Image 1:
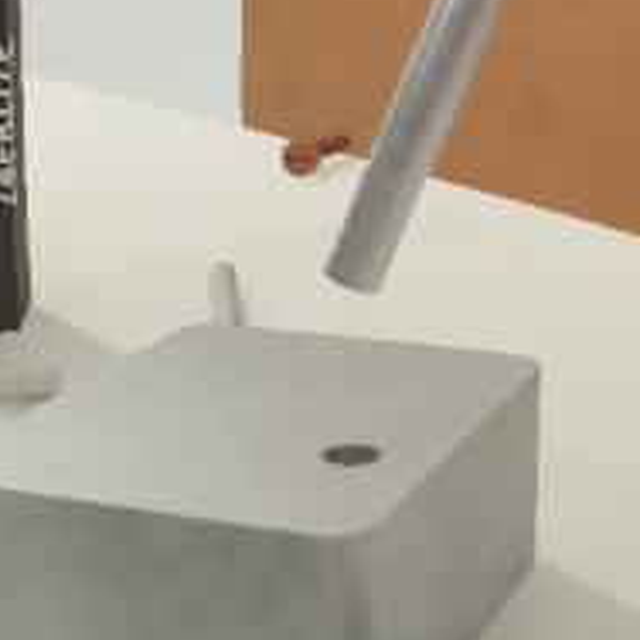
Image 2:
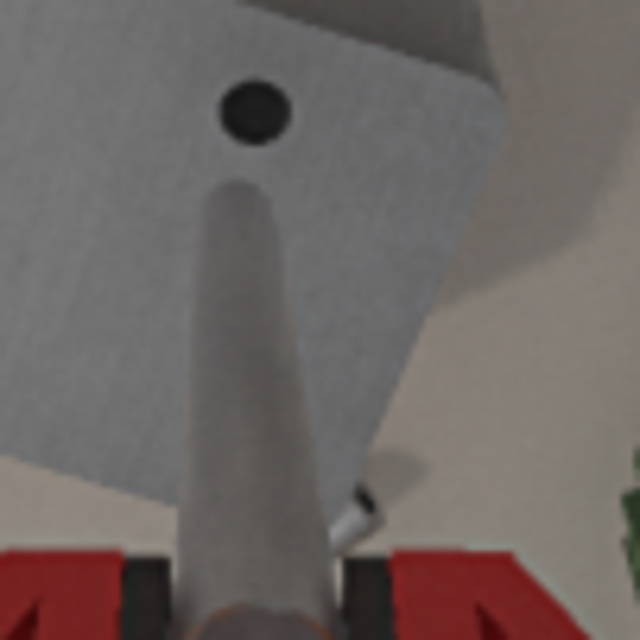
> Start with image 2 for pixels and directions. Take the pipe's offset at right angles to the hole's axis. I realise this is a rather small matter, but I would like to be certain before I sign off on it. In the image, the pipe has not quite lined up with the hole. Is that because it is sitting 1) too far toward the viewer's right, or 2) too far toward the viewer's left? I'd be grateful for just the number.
2

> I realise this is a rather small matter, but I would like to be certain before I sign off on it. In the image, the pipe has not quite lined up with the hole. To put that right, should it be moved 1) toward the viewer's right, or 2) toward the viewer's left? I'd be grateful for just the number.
1

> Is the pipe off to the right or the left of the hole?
It's off to the left.

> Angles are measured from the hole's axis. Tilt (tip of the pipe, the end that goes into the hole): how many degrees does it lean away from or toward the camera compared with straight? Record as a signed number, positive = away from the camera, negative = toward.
21°
